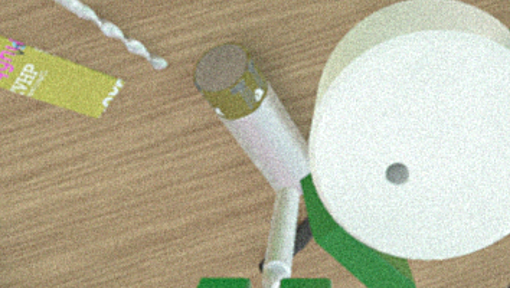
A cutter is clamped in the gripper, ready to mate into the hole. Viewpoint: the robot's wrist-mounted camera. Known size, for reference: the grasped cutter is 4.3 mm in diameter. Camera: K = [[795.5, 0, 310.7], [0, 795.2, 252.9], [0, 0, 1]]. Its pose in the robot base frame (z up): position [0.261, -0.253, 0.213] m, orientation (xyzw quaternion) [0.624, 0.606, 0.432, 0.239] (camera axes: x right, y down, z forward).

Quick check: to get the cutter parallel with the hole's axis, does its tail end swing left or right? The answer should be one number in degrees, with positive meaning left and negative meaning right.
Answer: 2
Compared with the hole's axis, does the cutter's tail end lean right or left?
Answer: Right
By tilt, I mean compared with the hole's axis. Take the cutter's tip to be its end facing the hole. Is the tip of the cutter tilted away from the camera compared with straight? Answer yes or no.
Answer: yes
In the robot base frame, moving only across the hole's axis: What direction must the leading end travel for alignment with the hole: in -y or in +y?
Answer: +y
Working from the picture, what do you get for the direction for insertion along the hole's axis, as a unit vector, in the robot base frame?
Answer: [0.43, 0.33, -0.84]
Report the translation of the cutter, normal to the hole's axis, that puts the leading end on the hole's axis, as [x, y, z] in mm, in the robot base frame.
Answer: [-4.0, 19.3, 5.6]
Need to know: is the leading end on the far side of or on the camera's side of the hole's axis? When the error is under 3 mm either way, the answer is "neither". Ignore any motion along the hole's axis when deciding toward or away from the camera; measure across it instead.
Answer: neither
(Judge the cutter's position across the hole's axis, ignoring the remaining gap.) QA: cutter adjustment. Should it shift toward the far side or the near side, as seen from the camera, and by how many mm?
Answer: Near side, 2 mm
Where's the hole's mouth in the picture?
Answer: [397, 174]
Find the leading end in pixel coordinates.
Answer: [287, 196]
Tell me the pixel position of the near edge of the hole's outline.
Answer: [398, 163]
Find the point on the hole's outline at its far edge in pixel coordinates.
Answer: [396, 185]
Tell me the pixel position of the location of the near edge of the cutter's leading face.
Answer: [288, 187]
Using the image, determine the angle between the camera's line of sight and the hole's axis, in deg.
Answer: 25
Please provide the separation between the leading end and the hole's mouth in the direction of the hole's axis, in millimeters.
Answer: 8
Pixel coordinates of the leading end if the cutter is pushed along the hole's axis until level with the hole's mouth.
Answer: [291, 178]
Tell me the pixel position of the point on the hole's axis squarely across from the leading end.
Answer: [398, 192]
